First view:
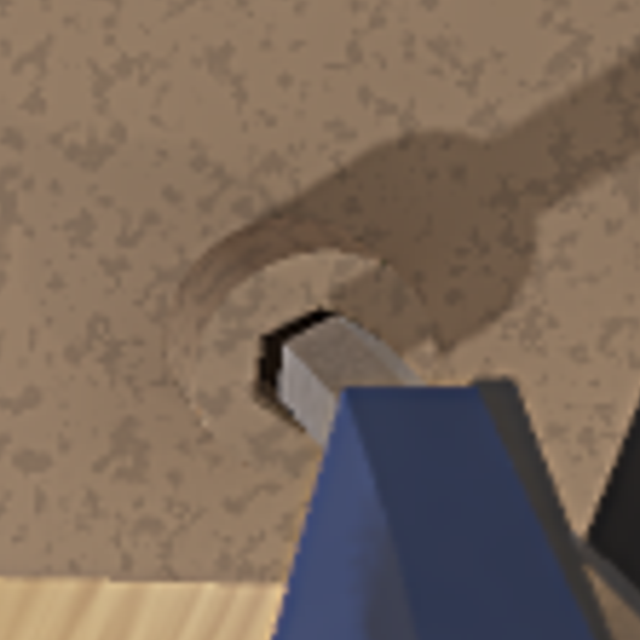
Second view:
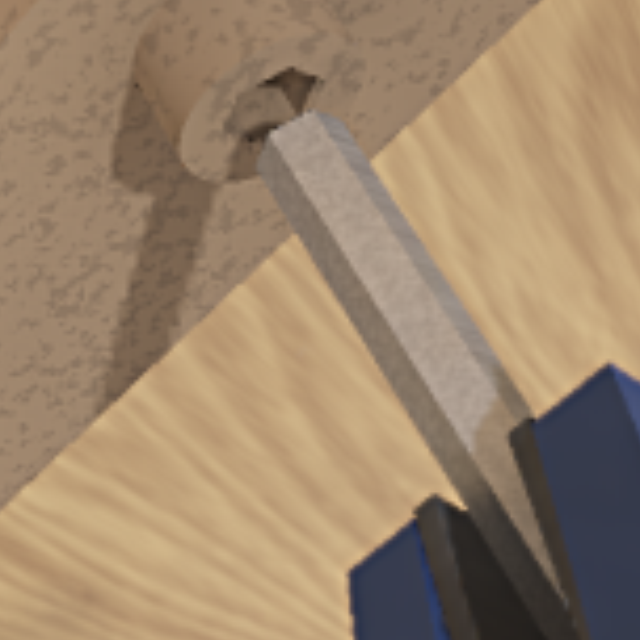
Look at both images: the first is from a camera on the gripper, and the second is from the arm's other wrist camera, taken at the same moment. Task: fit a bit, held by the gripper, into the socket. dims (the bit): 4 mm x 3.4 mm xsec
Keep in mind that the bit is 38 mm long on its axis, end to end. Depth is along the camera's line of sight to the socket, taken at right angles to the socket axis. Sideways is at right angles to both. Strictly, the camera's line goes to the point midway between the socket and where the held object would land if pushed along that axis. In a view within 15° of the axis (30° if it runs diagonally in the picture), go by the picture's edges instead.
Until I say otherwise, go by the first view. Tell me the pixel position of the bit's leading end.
(329, 367)
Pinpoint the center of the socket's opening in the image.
(314, 367)
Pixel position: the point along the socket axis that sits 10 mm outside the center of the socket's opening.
(398, 459)
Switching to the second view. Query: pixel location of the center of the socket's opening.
(272, 110)
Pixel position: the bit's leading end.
(295, 139)
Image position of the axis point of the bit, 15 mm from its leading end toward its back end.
(470, 414)
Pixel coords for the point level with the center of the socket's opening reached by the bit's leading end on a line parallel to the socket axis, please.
(278, 113)
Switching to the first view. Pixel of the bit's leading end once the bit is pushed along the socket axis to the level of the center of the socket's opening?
(316, 354)
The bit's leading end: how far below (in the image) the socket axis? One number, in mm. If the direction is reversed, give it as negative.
-0.5
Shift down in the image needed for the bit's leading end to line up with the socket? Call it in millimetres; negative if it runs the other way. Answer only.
0.5
